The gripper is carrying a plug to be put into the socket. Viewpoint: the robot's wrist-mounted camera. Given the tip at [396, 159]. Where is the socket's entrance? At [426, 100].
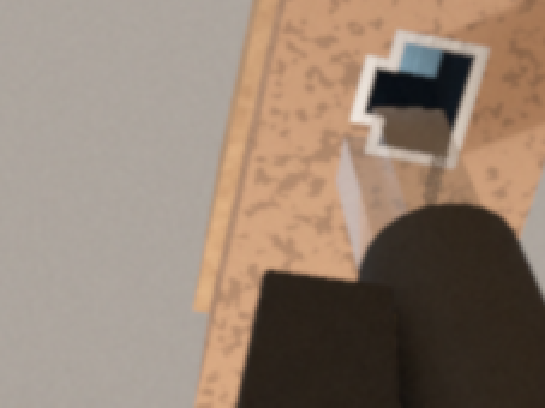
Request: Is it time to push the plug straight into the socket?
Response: No. Tilt the plug's tail end 9° to the left and 4° nearer to the camera, pivoting on its tip. Turn it 3° clockwise, as seen from its tail end. Move the plug 3 mm to the right and 3 mm nearer to the camera. Then push it straight in.
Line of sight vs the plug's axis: 40°
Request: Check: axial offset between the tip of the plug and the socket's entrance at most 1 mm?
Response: No
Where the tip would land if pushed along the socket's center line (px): [394, 125]
